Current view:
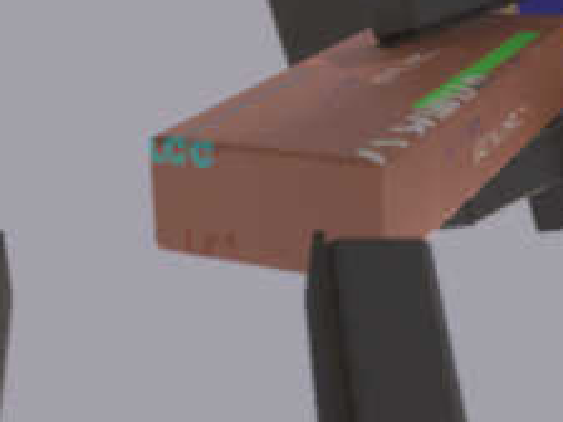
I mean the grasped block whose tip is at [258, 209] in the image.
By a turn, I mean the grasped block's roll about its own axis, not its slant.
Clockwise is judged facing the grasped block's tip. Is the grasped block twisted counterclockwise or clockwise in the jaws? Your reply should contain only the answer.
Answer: clockwise
